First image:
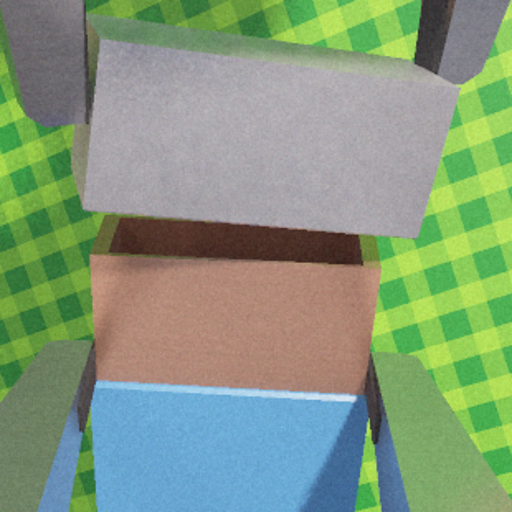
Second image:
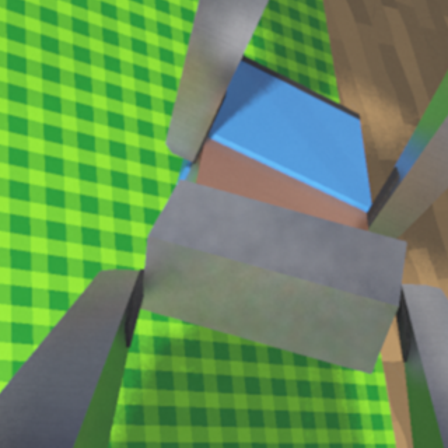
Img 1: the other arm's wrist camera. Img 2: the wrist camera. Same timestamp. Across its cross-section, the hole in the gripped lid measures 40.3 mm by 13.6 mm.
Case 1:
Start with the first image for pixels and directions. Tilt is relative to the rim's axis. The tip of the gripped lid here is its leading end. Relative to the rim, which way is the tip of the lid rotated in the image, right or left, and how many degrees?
Left, 8 degrees
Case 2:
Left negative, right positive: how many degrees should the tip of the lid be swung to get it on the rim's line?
8°
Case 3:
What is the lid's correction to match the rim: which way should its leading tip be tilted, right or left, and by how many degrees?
Right, 8 degrees
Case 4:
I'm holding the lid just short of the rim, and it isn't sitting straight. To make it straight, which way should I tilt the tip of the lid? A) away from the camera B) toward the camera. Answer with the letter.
A
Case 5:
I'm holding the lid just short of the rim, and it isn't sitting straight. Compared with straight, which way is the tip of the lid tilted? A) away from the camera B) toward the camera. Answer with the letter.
B
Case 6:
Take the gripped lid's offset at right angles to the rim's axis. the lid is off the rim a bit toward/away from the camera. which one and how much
toward, 6.9 mm
